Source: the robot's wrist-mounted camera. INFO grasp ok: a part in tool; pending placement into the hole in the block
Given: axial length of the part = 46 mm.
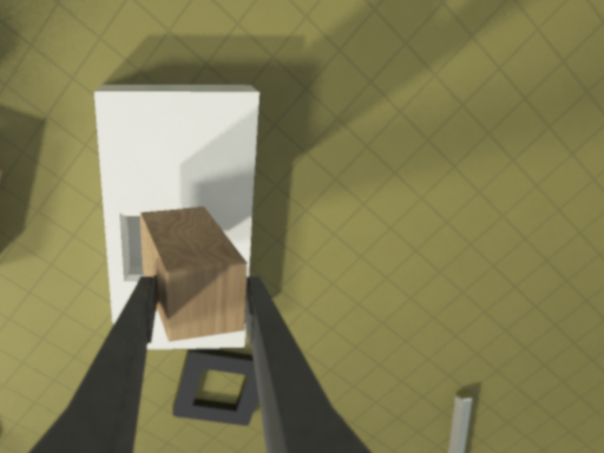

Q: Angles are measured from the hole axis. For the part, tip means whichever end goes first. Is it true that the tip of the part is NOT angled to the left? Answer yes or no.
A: no

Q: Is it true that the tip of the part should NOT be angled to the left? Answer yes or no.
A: yes

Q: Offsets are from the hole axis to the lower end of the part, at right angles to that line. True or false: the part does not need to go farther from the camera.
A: False

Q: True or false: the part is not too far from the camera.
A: True

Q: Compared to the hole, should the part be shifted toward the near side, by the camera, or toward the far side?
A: Toward the far side, 9.1 mm.

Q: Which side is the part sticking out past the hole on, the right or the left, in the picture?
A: right
